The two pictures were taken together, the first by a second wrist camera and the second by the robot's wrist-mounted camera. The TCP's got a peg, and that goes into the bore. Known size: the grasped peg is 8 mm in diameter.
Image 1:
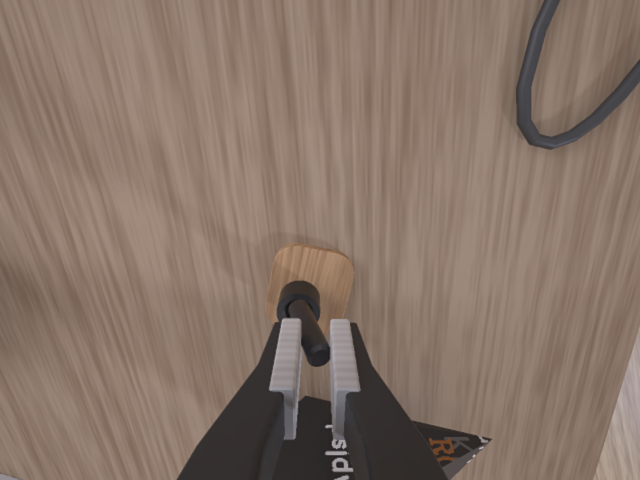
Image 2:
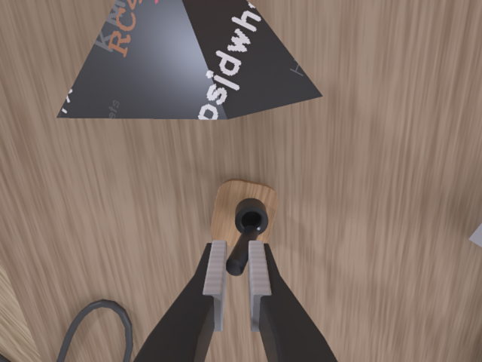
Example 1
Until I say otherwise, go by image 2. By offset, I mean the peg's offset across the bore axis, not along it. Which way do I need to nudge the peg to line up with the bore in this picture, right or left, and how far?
Right, 1 mm
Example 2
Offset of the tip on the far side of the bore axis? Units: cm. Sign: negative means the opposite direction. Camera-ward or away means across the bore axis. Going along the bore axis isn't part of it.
0.4
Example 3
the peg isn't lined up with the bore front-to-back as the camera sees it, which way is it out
back, away from the camera
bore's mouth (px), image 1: (298, 313)
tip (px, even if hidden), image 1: (298, 307)
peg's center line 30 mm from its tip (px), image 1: (319, 356)
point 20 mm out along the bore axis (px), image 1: (294, 344)
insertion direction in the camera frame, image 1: [0.00, -0.34, 0.94]
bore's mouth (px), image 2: (251, 221)
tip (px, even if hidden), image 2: (251, 231)
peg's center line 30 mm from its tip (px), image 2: (234, 268)
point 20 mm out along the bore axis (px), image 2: (253, 242)
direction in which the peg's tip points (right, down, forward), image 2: [0.27, -0.31, 0.91]
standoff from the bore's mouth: 0.3 cm
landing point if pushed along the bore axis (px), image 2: (251, 228)
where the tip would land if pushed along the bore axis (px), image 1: (298, 303)
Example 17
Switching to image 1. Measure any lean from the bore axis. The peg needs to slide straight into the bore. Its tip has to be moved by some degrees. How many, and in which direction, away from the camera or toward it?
3 degrees, toward the camera.
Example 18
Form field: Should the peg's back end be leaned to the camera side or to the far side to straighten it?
The back end should be leaned 3° to the far side.
